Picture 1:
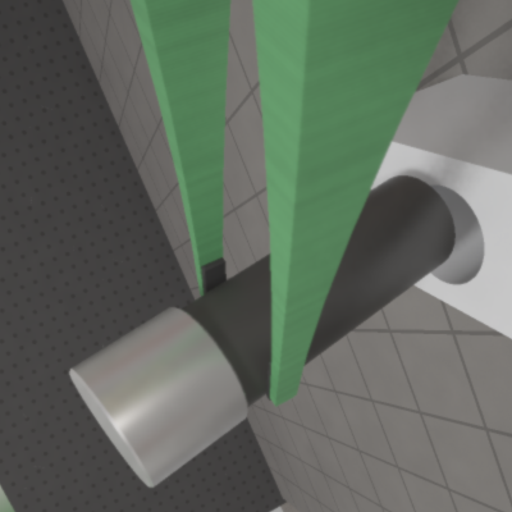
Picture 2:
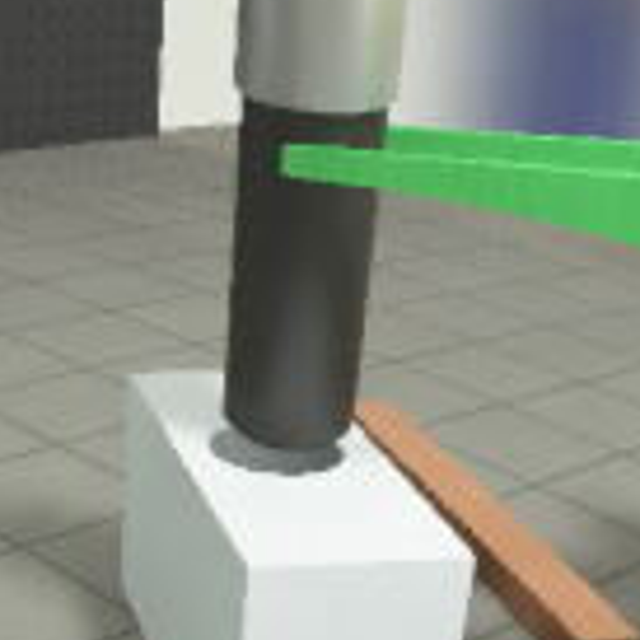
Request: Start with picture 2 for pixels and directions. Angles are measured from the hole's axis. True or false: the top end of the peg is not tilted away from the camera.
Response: True

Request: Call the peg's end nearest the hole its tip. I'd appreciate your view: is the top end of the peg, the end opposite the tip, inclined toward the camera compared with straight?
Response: Yes

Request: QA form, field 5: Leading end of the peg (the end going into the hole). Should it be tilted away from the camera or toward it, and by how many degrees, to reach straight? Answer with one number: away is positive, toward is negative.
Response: -9°

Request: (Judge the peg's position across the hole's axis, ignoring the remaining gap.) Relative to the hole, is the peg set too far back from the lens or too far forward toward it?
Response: Too far back from the lens, 7 mm.

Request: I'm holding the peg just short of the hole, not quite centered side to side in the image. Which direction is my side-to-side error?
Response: Rightward.

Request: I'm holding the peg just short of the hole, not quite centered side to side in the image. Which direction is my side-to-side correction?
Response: Leftward.
